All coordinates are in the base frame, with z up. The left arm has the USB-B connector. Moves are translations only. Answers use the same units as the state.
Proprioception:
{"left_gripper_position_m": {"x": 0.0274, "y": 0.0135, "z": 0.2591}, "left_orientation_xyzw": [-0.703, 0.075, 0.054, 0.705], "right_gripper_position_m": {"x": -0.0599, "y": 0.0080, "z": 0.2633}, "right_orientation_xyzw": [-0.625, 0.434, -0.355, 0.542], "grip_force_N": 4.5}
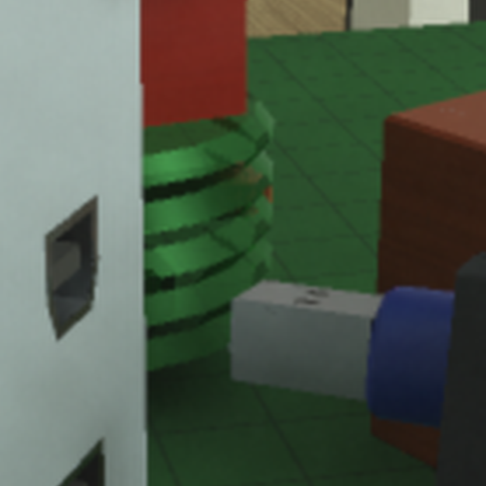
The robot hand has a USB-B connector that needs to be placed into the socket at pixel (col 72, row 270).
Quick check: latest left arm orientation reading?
[-0.703, 0.075, 0.054, 0.705]
